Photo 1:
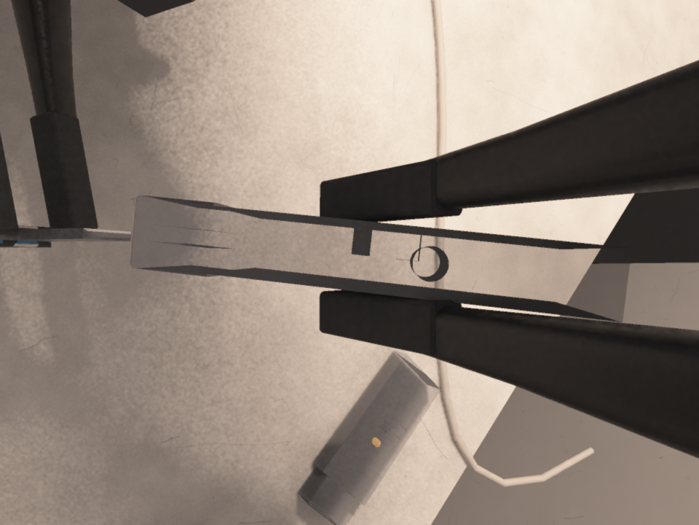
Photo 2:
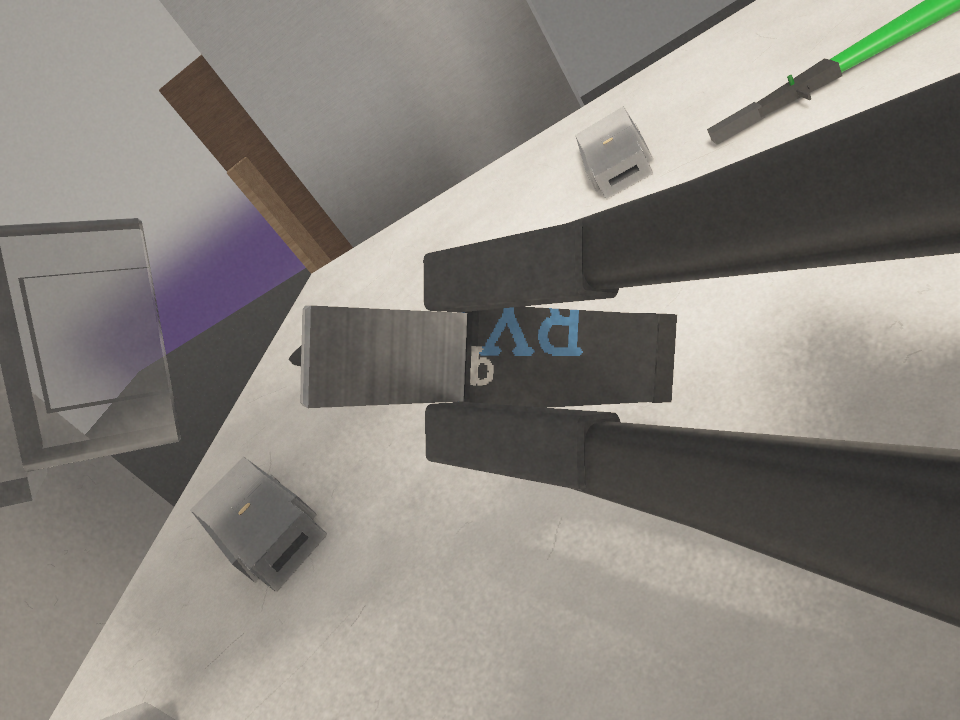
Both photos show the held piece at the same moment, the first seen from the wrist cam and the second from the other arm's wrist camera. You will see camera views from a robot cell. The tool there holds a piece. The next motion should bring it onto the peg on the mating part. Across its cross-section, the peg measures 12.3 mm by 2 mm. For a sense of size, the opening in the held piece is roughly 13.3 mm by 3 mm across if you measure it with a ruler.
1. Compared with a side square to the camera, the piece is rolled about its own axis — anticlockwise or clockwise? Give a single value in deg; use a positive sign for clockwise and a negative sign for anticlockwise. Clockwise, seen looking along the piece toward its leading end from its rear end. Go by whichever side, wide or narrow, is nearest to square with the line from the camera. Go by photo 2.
3

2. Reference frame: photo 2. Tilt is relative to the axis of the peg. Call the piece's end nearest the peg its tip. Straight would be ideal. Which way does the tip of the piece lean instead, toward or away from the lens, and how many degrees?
Toward the lens, 6°

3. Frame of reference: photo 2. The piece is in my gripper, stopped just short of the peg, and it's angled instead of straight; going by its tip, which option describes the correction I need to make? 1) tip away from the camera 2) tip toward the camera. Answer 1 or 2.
1

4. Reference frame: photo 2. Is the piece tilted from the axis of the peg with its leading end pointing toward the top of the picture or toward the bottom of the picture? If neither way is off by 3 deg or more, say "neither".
up

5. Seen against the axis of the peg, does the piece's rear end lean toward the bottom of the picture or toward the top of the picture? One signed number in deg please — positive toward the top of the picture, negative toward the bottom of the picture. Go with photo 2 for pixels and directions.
-9

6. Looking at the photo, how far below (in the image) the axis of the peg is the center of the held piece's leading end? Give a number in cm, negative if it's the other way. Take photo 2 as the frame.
-0.3

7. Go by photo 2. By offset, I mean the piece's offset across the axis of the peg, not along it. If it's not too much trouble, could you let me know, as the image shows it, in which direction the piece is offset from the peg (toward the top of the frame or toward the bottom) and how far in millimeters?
Toward the top of the frame, 3 mm

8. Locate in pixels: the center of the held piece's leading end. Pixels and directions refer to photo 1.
[166, 234]

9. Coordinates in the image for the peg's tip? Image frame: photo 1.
[110, 235]

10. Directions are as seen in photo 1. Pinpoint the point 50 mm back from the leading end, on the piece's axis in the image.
[436, 263]

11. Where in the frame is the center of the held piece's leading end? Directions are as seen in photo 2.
[160, 329]

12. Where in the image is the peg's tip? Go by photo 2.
[302, 356]

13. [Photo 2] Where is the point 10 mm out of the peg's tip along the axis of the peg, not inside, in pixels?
[213, 356]

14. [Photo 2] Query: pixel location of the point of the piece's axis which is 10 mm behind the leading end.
[49, 344]

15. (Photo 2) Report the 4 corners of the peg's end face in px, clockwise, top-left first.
[302, 309], [305, 309], [302, 403], [300, 402]

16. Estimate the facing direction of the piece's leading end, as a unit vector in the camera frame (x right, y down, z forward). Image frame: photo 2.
[0.88, -0.16, 0.45]

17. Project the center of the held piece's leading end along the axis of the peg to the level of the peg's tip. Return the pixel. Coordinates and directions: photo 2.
[302, 333]

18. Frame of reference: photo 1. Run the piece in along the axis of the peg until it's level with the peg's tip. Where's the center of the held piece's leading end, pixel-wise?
[99, 234]

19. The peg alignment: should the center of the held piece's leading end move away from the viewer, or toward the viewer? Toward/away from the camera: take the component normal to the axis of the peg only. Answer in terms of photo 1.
away

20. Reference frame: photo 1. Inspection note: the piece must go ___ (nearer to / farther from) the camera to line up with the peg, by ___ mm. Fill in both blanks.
Farther from, 3 mm
